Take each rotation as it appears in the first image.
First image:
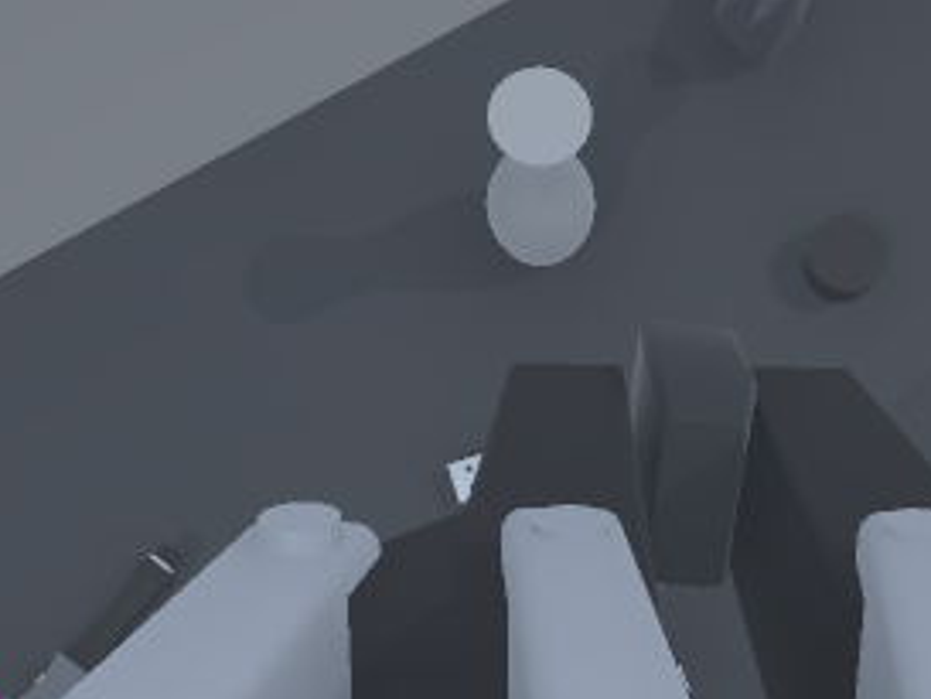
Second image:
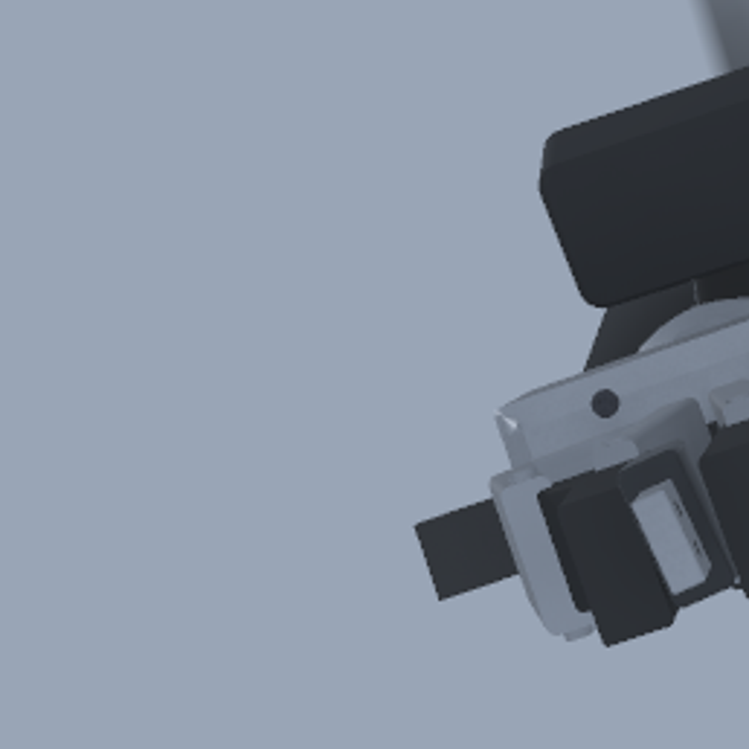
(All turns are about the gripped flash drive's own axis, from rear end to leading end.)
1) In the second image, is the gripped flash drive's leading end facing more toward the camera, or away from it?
toward
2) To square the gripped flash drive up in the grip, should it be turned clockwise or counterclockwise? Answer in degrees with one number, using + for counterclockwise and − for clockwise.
6
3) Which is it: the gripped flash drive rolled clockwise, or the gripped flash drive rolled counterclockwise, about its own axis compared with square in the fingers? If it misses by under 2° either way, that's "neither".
clockwise
